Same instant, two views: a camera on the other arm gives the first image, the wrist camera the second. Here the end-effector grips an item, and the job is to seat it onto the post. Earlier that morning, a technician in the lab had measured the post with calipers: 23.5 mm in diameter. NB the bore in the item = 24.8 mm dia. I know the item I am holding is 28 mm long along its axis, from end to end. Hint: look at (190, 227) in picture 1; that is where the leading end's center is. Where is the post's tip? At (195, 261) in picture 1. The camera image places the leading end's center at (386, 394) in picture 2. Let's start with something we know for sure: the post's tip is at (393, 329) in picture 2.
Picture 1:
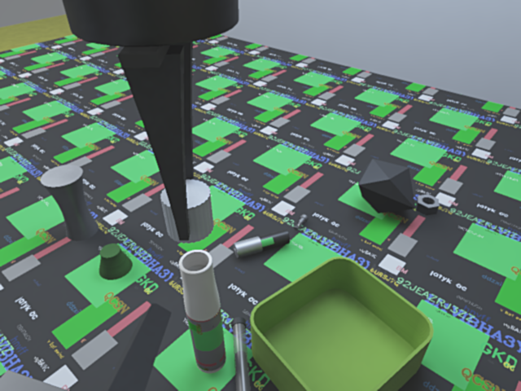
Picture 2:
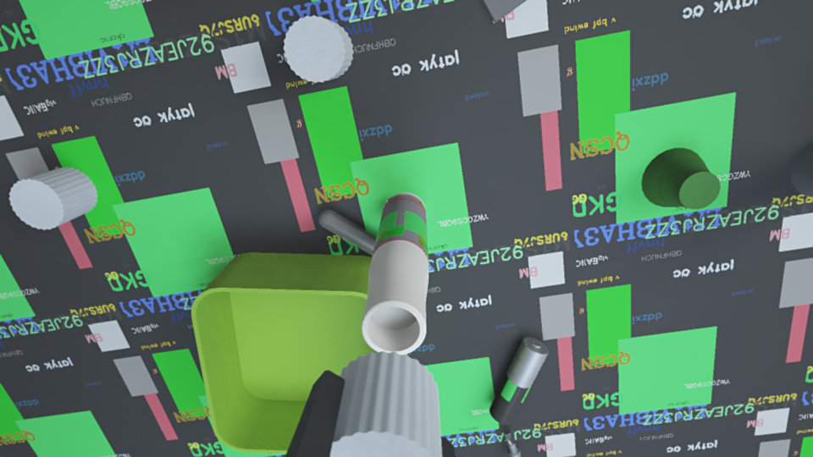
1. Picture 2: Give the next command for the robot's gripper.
It's lined up and straight, so push it straight on.

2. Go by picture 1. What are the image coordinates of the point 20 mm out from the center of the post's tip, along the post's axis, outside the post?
(192, 240)

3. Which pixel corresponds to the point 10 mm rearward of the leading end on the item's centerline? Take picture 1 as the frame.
(189, 215)

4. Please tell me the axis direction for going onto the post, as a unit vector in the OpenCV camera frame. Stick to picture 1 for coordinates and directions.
[0.01, 0.80, 0.60]

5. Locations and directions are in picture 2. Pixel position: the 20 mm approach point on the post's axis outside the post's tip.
(390, 366)

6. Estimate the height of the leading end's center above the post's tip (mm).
32.2

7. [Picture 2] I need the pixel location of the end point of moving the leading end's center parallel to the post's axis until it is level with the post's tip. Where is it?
(392, 330)

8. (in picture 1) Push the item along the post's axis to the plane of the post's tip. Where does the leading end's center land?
(196, 261)
